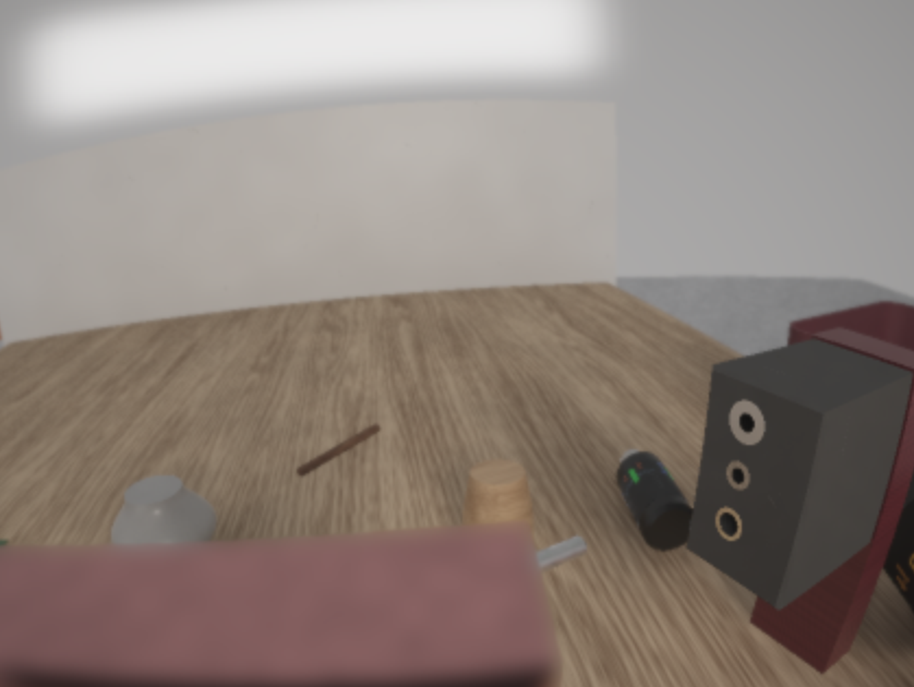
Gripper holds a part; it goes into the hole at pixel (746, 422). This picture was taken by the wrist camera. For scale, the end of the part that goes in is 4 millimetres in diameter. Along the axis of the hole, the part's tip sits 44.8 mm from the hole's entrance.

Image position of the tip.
(582, 544)
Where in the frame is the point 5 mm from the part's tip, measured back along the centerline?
(561, 553)
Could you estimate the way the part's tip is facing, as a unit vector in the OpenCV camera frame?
[0.89, -0.23, 0.39]
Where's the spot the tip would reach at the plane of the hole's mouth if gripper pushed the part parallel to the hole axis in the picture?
(730, 481)
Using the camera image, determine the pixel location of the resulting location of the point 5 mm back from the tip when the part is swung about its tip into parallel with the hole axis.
(561, 553)
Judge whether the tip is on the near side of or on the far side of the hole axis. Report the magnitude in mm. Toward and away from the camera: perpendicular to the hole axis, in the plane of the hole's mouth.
Far side, 11 mm
